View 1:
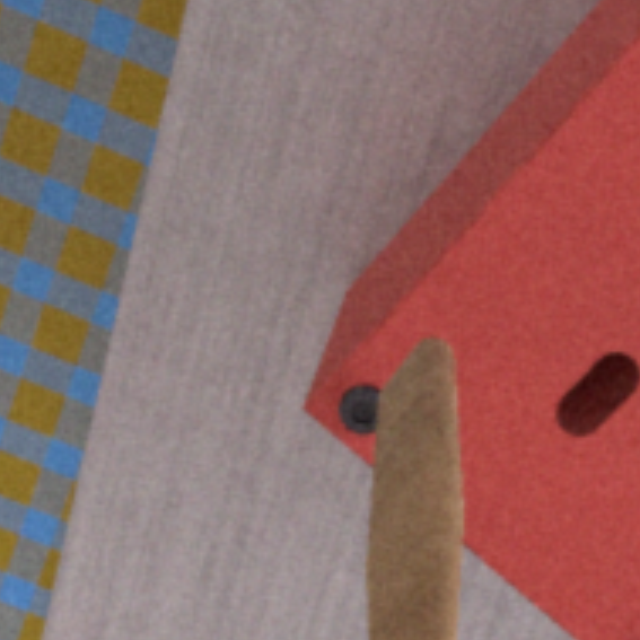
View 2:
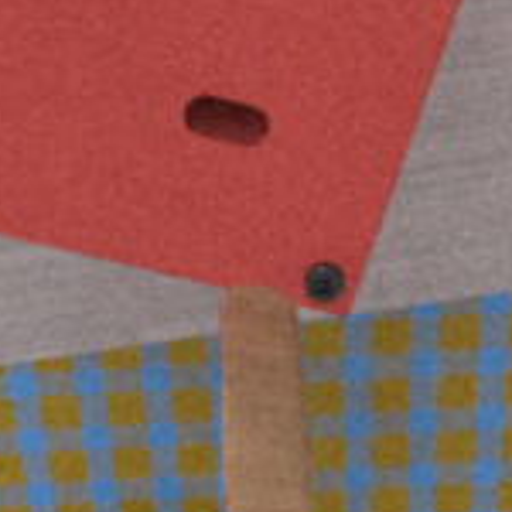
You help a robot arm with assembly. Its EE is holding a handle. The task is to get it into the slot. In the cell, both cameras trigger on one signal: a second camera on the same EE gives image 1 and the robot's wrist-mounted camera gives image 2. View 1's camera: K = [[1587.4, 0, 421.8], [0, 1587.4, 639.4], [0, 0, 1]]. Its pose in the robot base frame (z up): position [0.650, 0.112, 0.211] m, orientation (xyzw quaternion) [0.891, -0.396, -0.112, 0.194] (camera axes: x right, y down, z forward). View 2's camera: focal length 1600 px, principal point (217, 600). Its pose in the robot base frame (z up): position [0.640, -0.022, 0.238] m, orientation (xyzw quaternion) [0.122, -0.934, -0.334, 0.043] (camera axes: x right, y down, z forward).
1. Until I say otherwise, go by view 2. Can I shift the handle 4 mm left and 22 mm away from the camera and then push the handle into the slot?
Not yet. That move goes the wrong way. Tilt the handle's back end 3° away from the camera, pivoting on its leading end. Twist it 4° clockwise, as seen from its back end. Move the handle 4 mm left and 22 mm towards the camera. Then push it straight in.
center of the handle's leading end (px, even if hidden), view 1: (416, 368)
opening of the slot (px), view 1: (597, 395)
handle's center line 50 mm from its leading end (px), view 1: (414, 544)
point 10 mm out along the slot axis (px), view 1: (602, 420)
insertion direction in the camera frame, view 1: [0.05, -0.43, 0.90]
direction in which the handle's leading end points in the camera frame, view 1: [0.00, -0.46, 0.89]
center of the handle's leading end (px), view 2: (258, 295)
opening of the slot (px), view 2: (226, 121)
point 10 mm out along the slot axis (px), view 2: (227, 151)
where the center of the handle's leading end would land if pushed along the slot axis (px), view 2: (257, 263)
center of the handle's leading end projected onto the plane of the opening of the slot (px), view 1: (420, 346)
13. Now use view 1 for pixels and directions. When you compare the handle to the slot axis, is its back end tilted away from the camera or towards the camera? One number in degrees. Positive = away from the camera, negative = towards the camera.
+2
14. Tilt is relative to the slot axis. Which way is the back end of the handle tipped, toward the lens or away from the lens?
Away from the lens
